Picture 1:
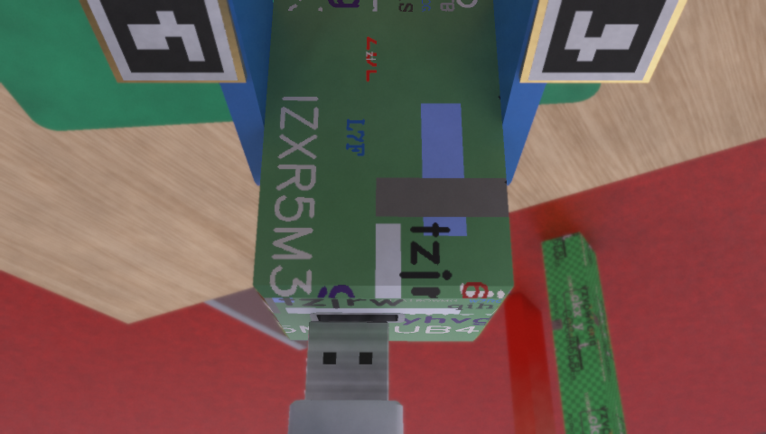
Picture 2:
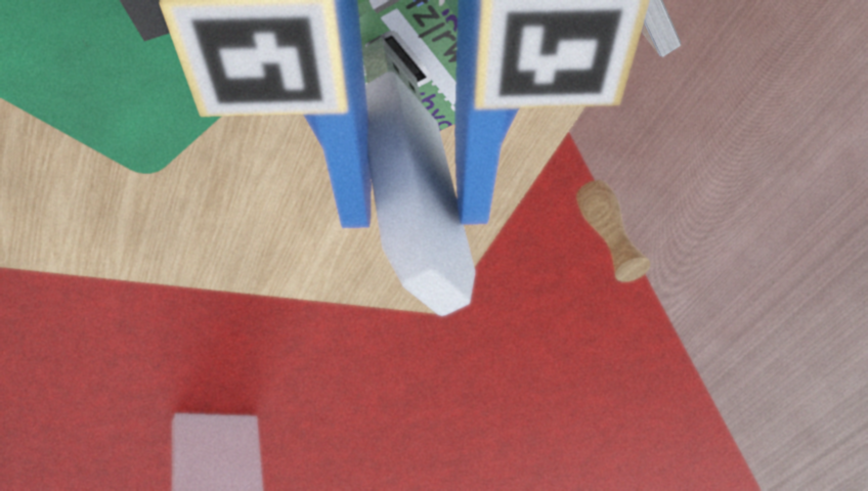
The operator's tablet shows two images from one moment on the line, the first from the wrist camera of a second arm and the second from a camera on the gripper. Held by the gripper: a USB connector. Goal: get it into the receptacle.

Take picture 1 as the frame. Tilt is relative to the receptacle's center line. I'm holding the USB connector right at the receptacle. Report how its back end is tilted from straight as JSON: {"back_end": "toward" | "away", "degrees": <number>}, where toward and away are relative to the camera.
{"back_end": "toward", "degrees": 6}

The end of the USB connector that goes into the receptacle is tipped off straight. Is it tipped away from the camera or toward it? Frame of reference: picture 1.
away

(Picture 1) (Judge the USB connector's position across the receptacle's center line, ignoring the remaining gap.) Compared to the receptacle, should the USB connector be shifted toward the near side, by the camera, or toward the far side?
Toward the near side, 1.4 mm.

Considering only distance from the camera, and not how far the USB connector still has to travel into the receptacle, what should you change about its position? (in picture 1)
Move it closer to the camera

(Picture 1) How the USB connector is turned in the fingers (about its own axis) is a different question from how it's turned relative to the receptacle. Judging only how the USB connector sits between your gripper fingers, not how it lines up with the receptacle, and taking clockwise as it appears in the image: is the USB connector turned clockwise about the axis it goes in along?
No

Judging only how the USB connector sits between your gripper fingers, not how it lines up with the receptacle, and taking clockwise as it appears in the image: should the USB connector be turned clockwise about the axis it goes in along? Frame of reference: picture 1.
Yes

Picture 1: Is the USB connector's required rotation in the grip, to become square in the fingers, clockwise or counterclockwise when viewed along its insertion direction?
Clockwise

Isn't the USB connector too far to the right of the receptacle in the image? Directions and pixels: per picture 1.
No

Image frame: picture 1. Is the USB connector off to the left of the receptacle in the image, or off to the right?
It's off to the left.

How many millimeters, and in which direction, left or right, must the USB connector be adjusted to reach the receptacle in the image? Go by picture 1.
1.3 mm, right
